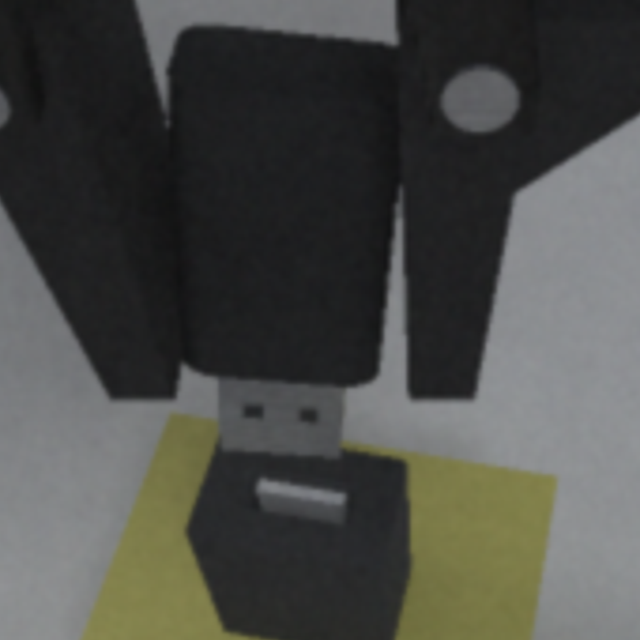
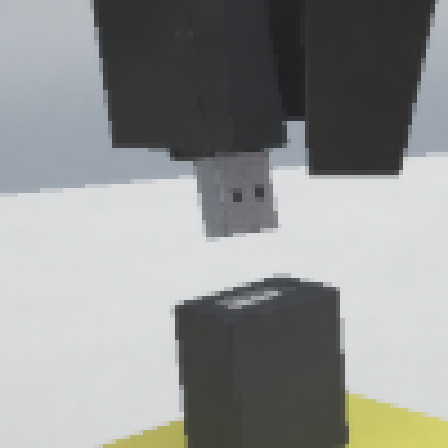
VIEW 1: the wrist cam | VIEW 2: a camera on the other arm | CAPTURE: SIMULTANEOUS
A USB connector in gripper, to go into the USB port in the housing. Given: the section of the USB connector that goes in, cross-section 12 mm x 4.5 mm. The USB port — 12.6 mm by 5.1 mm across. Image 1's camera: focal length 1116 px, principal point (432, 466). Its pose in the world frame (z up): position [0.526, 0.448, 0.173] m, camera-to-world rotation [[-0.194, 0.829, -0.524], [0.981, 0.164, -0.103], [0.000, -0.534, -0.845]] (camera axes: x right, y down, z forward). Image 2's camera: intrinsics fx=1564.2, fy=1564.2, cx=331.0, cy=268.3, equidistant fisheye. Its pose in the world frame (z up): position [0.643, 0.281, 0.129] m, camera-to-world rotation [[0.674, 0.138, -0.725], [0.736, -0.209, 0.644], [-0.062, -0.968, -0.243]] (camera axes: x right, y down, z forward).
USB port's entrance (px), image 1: (298, 495)
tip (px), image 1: (281, 439)
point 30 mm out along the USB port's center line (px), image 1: (262, 314)
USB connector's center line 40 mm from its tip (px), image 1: (291, 64)
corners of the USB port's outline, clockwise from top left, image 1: (248, 466), (360, 485), (349, 525), (235, 505)
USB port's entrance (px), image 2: (256, 295)
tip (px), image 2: (243, 234)
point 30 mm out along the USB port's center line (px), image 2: (241, 94)
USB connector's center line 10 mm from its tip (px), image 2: (232, 167)
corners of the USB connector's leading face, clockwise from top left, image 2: (204, 240), (227, 236), (280, 228), (257, 232)
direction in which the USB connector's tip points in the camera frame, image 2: [0.16, 0.99, 0.03]
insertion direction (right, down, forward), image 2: [0.06, 0.97, 0.24]
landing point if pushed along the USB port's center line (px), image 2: (248, 296)
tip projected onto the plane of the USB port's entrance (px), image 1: (291, 487)
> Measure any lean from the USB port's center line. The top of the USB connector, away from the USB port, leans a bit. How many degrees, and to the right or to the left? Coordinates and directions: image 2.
5° to the left
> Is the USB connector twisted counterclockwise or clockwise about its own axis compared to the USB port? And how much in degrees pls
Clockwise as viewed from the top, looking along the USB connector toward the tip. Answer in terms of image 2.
counterclockwise, 11 deg
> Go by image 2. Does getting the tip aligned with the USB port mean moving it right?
yes
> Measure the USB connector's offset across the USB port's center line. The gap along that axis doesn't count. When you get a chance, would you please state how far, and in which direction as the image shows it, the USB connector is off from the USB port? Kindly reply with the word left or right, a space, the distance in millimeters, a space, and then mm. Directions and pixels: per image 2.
left 1.3 mm
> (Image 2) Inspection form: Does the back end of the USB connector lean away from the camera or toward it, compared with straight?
The back end leans 13° away from the camera.
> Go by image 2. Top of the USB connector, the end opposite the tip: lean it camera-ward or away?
Camera-ward
